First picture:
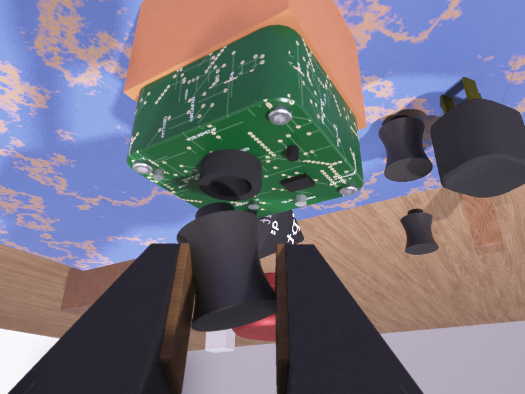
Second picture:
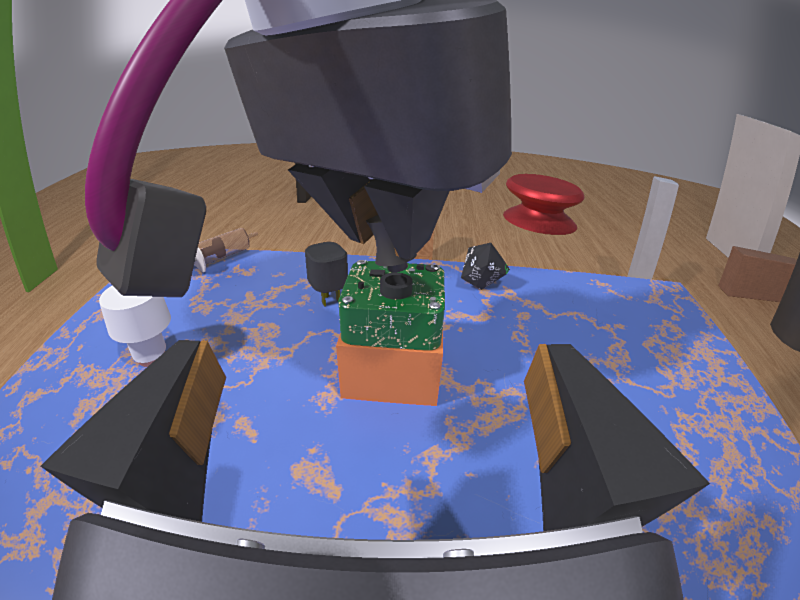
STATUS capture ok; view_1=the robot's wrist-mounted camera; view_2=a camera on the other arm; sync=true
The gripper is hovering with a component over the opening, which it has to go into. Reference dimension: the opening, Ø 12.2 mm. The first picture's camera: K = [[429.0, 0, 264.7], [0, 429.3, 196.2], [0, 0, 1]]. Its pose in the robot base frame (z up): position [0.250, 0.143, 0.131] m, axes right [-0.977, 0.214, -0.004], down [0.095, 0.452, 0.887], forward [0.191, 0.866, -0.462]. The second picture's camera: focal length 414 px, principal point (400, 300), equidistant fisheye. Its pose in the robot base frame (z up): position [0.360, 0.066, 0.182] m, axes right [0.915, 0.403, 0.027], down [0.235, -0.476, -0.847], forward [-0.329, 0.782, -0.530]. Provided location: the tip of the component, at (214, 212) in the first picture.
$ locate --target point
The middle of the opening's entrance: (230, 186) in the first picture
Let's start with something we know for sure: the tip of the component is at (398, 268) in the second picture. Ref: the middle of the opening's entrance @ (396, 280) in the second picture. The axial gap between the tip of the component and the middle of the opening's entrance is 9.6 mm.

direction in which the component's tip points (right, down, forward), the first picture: [-0.25, -0.85, 0.46]
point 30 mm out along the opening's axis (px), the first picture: (225, 291)
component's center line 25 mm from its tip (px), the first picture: (234, 303)
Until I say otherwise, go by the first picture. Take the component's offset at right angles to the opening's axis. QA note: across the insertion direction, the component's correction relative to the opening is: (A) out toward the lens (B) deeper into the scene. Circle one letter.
B
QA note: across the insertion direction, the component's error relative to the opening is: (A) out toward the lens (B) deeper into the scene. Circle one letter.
A
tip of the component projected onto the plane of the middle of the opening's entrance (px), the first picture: (216, 180)
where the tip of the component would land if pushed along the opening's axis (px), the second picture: (397, 284)
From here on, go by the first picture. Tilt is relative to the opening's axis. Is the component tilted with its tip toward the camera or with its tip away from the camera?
It's tilted 3° with its tip away from the camera.
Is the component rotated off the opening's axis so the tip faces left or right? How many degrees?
left, 14°
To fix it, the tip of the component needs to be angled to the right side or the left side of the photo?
It needs to be angled to the right side.
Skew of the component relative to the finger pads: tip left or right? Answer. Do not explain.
left
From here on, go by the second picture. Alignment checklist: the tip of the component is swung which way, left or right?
right
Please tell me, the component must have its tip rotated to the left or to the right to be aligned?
To the left.
